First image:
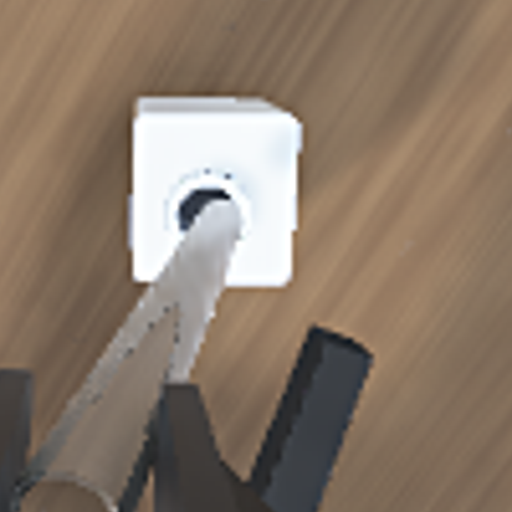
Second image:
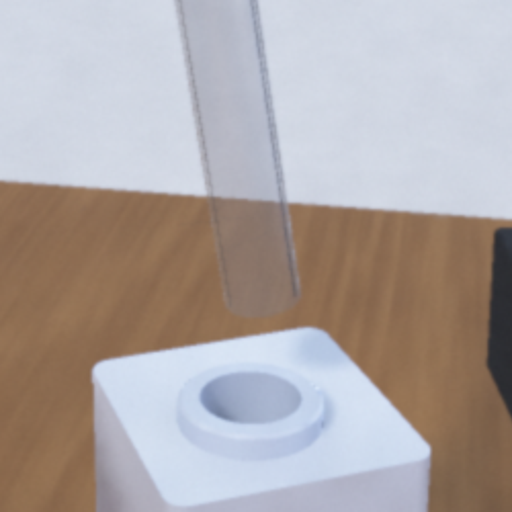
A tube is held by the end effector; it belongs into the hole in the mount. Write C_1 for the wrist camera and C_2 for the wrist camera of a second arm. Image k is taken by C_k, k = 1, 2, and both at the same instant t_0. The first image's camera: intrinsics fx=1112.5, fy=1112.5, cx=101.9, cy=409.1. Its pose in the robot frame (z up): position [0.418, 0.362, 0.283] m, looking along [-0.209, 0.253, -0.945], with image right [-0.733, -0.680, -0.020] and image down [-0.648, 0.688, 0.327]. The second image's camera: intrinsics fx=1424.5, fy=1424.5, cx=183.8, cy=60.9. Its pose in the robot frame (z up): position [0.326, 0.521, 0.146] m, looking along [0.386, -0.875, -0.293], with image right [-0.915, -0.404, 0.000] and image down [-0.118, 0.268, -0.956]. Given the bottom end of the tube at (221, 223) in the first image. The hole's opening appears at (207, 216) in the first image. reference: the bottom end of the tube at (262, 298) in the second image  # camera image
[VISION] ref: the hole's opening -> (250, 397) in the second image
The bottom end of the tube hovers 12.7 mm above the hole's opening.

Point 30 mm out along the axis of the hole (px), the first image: (219, 244)
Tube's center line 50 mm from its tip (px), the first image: (194, 274)
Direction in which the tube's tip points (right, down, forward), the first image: [0.18, -0.31, 0.93]
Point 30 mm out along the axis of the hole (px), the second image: (254, 167)
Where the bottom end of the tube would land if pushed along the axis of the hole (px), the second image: (261, 391)
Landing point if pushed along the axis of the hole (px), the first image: (216, 212)

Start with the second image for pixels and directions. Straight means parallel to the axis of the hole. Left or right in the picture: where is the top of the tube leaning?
Left

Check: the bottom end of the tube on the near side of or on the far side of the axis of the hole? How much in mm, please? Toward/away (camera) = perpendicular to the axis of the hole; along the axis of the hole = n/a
Far side, 1.3 mm

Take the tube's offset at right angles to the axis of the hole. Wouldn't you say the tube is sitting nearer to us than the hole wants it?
No

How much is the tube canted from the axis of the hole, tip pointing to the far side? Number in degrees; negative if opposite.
+3

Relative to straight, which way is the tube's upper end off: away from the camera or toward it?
Its upper end is off toward the camera.
